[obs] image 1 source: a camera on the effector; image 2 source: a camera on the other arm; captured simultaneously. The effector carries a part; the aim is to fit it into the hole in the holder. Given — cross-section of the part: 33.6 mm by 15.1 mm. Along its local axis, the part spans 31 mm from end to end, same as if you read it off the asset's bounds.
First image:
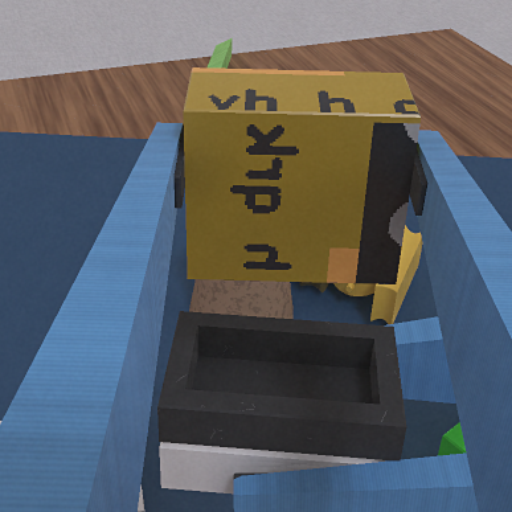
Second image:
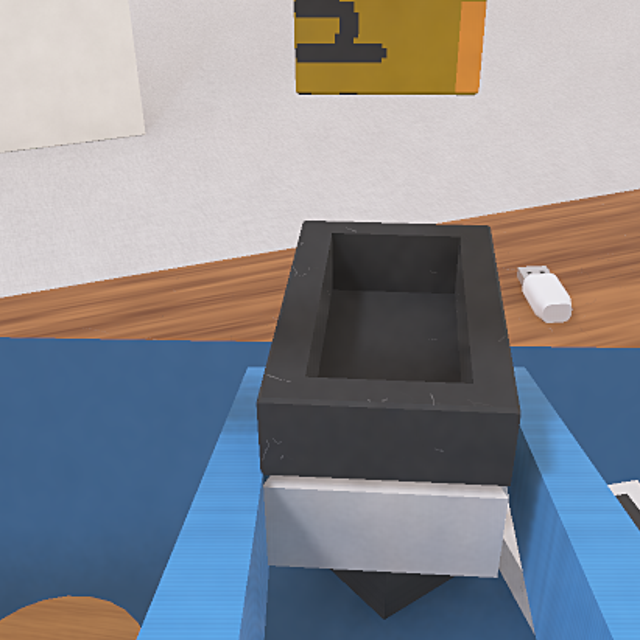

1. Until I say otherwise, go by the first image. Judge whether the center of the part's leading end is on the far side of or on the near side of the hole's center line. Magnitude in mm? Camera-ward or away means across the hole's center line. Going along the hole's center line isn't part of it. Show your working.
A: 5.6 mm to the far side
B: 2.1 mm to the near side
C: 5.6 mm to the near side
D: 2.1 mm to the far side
The first image: leading end at (290, 254), hole at (283, 362)
The second image: leading end at (381, 48), hole at (392, 297)
Let g be the gap along the axis, d the offset away from the first image's camera, and s the offset to the right in the first image
s ≈ -0.2 mm
In the first image it looks 17.8 mm out along the axis: 0.71 g + 0.71 d = 17.8
In the second image it looks -2.1 mm across the axis (right is positive): 1.0 d - 0.01 s = -2.1
Solving: g = 27.2 mm, d = -2.1 mm
Answer: B

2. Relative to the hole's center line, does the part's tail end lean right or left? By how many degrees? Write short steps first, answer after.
Leading end at (290, 254)
30 mm back along its center line: (299, 94)
If it were straight, that would be at (301, 94)
The difference has a component of 1.3 px left
At about 6.67 px/mm, that's 1.3 / 6.67 = 0.2 mm
Its tail end leans asin(0.2 / 30) = 0° that way
Answer: 0°

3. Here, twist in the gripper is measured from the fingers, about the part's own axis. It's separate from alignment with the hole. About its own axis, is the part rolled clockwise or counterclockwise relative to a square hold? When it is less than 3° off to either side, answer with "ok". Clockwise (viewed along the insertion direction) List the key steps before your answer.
Across its leading end, its midline runs from (191, 251) to (389, 256)
Square in the fingers, that would run from (191, 251) to (389, 256)
So it's rolled about 0°
Answer: ok

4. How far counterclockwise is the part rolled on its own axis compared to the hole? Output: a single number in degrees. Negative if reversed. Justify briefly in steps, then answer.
Across its leading end, its midline runs from (191, 251) to (389, 256)
Matched to the hole, that would run from (191, 248) to (389, 260)
So it's rolled about 3° counterclockwise
Answer: 3

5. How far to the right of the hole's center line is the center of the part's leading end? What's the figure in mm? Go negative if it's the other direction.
-0.2

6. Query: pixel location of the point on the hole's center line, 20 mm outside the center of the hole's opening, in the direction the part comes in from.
(289, 280)

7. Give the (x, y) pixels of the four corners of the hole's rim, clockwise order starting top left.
(197, 325), (374, 338), (380, 404), (185, 389)

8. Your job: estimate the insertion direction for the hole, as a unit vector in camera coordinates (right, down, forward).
[-0.03, 0.87, 0.50]

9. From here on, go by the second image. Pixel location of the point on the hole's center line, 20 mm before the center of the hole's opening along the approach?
(399, 123)

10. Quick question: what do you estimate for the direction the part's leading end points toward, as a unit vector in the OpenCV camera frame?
[0.00, 0.82, 0.58]

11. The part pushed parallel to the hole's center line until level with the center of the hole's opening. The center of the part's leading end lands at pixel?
(374, 296)

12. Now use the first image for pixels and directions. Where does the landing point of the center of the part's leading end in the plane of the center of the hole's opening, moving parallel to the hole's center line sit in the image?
(282, 370)

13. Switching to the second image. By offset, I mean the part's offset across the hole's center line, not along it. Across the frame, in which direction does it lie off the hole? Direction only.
left

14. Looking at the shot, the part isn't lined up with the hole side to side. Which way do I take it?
Right
